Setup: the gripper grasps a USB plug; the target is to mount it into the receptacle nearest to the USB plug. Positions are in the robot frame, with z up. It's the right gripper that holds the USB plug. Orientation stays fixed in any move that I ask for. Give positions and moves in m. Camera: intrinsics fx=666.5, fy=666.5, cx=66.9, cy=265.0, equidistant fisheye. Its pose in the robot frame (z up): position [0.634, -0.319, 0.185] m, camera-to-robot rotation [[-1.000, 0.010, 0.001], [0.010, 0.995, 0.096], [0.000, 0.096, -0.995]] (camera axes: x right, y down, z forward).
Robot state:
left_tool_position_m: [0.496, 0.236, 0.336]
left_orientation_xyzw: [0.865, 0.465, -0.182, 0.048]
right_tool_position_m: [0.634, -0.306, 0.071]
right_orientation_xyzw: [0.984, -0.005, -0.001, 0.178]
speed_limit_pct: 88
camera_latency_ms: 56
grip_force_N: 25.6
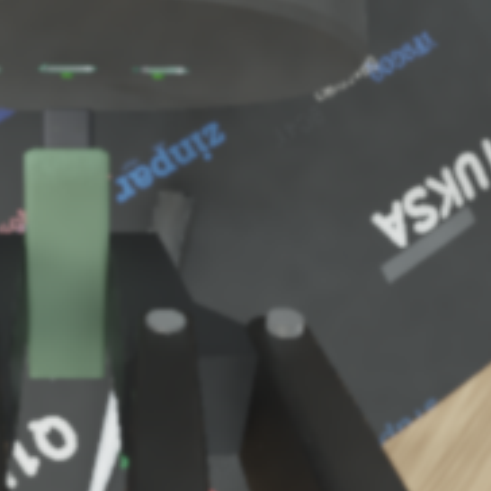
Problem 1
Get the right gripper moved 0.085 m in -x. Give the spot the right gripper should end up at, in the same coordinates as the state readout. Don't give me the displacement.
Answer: [0.549, -0.306, 0.071]
